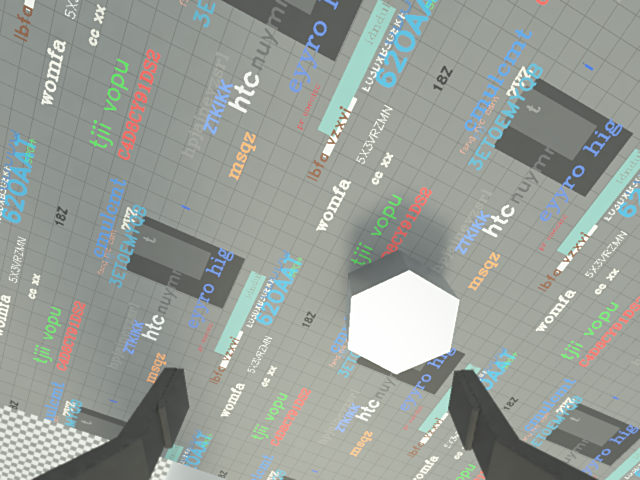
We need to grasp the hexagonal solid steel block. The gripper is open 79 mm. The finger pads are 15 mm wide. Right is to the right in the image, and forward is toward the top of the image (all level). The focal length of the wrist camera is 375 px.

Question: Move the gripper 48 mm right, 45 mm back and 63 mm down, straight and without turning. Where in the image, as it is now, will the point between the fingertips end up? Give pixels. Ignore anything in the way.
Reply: (415, 366)

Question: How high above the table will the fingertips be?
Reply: 44 mm

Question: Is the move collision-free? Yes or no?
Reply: Yes
